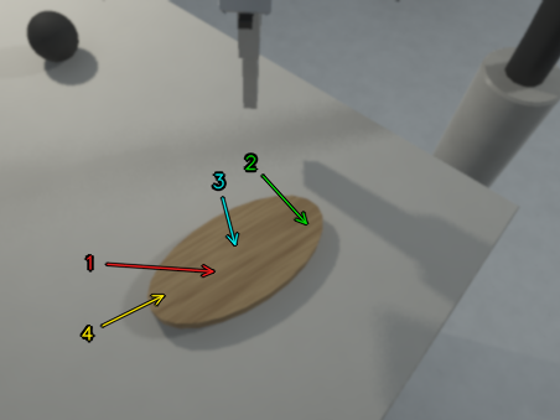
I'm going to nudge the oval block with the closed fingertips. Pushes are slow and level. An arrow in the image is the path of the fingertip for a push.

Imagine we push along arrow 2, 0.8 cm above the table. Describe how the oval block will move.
It slides, and turns clockwise by about 25° (seen from above).
